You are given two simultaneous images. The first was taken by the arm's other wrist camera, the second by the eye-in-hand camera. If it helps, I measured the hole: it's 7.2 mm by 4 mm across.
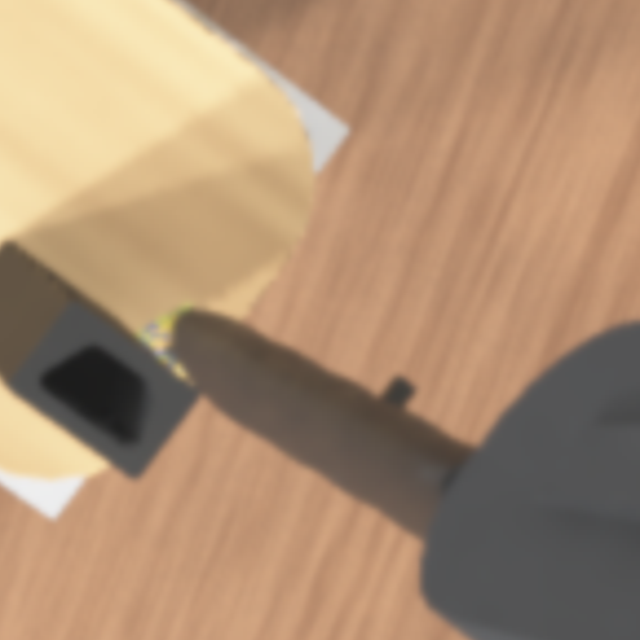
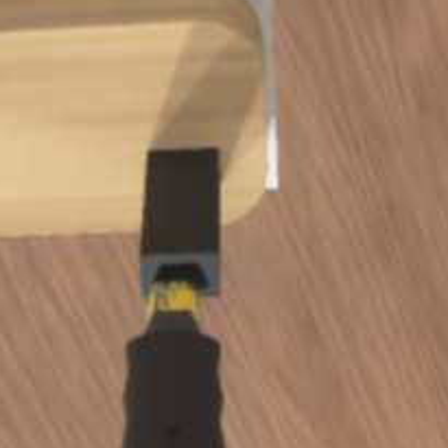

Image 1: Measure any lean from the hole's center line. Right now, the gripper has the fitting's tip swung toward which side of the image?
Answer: Left

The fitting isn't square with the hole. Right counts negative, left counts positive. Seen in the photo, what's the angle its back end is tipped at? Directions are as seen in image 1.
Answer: -3°

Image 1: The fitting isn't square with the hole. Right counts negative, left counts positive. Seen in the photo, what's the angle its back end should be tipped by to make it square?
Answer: 3°

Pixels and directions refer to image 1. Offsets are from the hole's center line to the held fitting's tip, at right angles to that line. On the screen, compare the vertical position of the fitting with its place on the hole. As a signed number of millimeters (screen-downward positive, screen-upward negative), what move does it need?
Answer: +4.4 mm

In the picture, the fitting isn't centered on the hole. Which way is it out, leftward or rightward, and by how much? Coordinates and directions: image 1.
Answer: Rightward, 3.1 mm

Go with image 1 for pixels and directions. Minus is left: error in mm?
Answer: 3.1 mm

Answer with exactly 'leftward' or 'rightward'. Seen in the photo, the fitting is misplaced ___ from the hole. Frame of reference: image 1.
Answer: rightward
